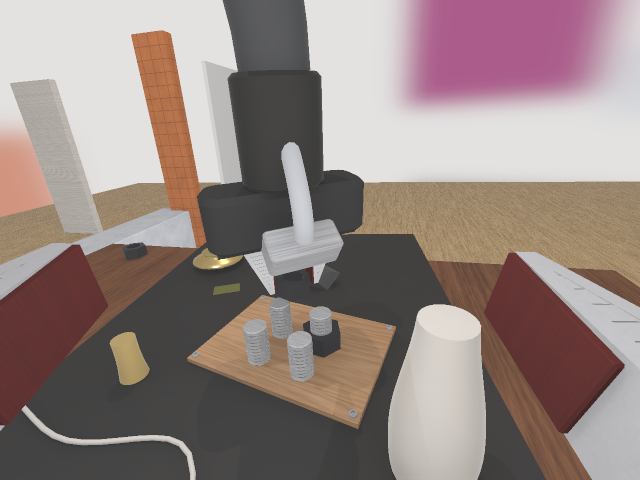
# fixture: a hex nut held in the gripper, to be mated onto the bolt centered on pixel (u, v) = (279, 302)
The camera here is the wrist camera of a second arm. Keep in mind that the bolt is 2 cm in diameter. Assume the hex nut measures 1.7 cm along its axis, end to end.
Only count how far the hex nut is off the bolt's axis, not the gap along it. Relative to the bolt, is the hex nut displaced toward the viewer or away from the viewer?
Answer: Away from the viewer
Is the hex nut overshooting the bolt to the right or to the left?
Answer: right
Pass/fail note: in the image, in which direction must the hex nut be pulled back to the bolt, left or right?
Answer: Left
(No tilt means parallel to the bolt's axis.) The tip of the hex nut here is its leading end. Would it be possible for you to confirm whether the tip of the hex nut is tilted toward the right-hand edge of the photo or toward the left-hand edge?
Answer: It is tilted toward the left-hand edge.
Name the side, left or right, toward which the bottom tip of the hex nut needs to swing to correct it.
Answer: right
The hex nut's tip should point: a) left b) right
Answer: b
